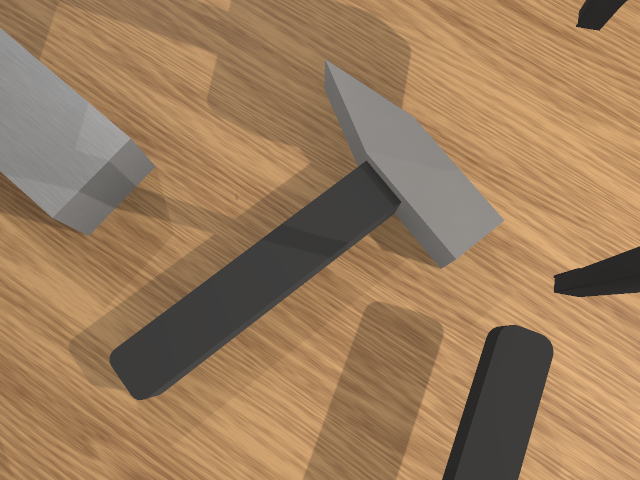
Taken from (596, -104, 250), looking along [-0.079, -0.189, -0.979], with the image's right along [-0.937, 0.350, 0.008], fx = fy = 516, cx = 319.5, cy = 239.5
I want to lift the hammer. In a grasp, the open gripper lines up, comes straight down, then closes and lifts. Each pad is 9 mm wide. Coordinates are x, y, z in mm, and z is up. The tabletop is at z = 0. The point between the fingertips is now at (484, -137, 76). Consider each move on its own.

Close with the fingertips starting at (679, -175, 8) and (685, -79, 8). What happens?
A finger catches its edge, and pushes it aside.

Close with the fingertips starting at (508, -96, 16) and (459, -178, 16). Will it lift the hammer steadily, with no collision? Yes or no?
No
